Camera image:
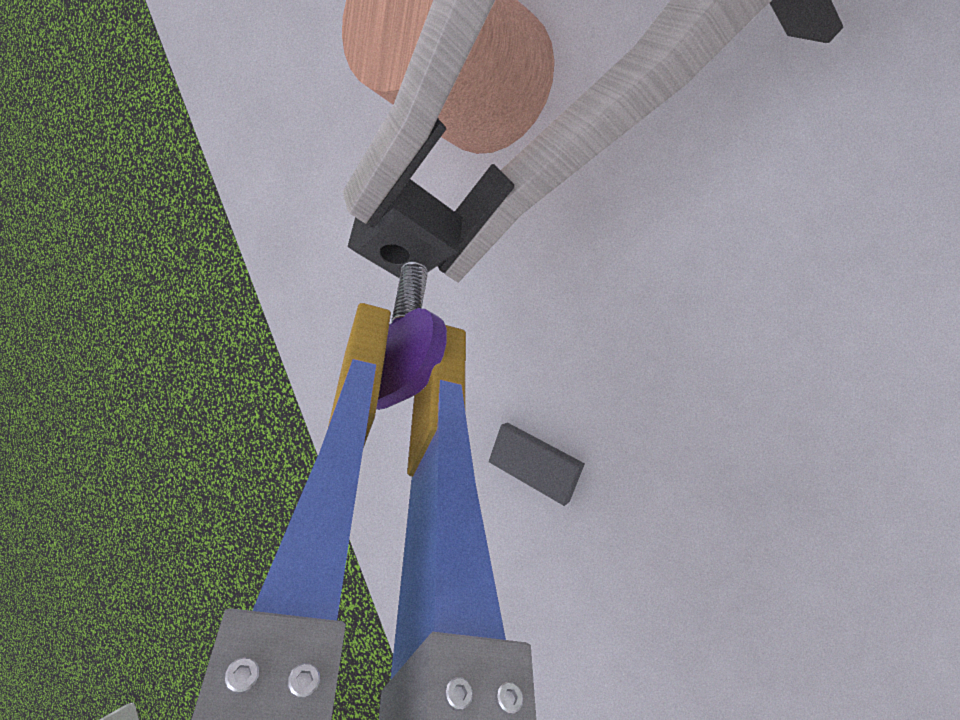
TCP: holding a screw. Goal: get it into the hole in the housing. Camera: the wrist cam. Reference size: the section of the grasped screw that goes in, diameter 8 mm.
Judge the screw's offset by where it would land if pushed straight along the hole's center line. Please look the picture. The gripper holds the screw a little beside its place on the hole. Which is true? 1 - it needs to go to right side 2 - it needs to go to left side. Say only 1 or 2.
2

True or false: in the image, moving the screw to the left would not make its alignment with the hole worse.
True

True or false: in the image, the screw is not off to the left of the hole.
True
